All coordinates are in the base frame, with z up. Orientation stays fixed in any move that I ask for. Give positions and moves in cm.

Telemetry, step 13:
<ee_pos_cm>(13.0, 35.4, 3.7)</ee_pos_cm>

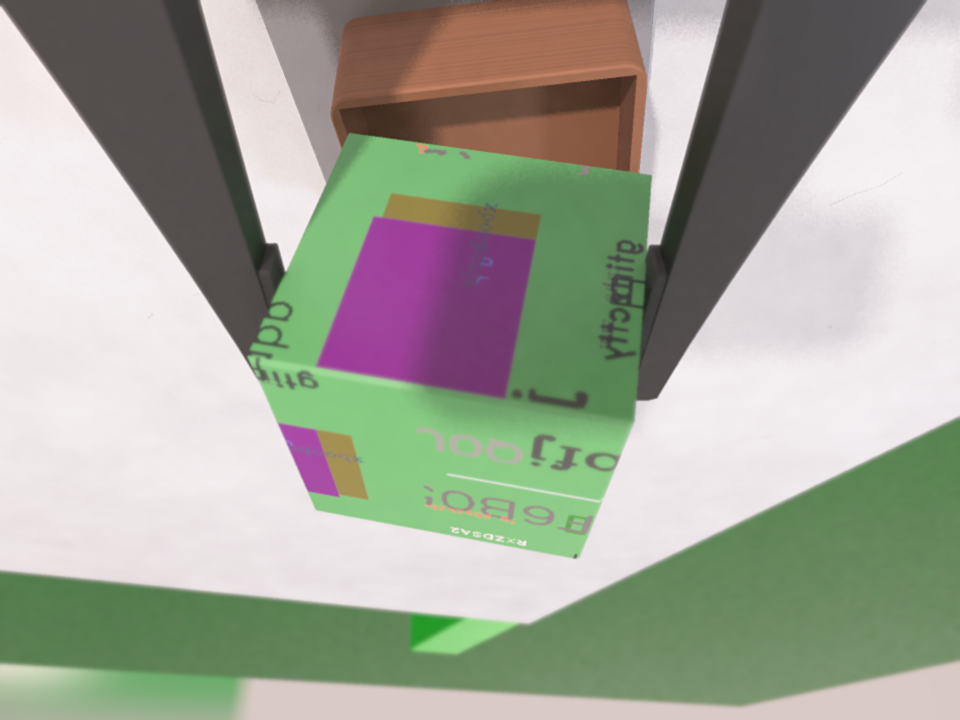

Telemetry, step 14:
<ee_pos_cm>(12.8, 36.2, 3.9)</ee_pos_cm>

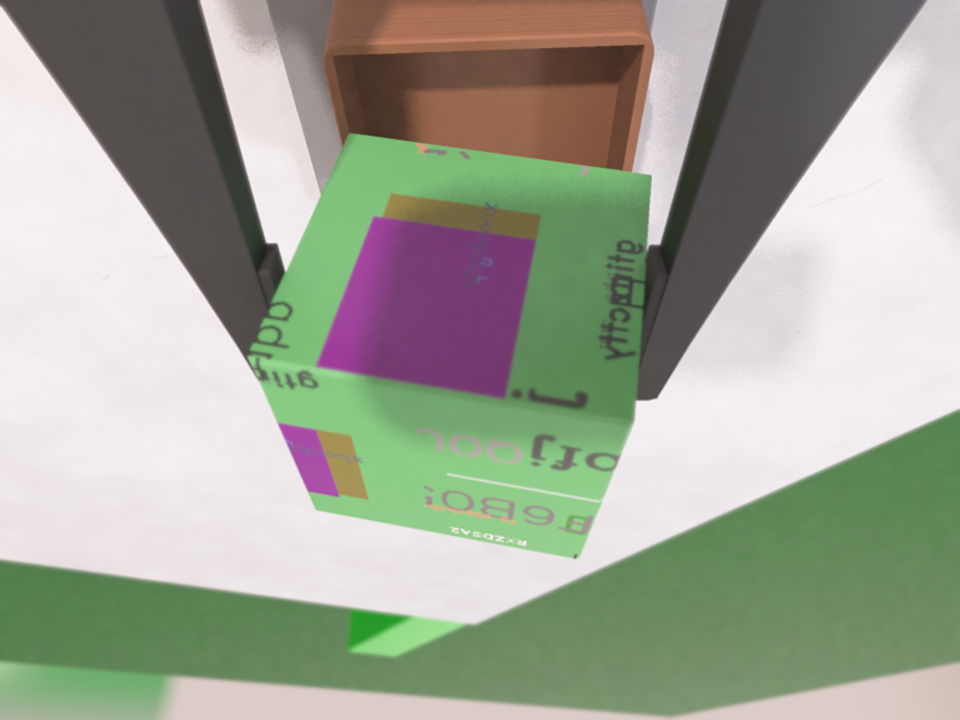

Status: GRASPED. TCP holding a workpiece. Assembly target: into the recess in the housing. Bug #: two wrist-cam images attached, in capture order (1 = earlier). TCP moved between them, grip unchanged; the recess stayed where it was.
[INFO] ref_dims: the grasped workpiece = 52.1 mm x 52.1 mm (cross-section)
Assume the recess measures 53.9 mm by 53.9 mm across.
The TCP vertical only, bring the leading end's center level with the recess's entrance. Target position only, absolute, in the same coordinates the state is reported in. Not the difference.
(12.8, 36.2, 2.3)
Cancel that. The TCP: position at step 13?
(13.0, 35.4, 3.7)
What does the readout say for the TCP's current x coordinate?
12.8 cm
